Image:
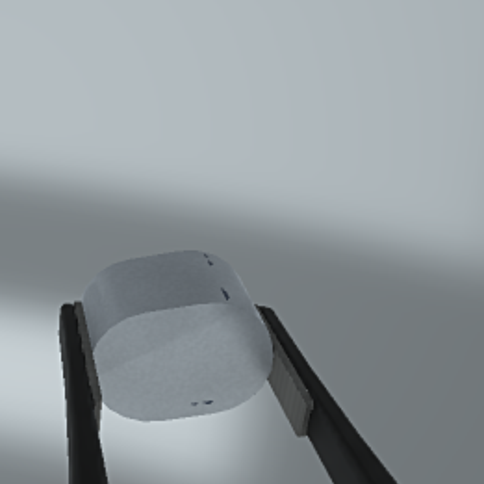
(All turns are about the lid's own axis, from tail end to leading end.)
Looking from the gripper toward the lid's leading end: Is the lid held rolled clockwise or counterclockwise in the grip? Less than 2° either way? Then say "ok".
Counterclockwise

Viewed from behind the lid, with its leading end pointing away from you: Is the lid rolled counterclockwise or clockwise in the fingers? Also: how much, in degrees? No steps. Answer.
12° counterclockwise
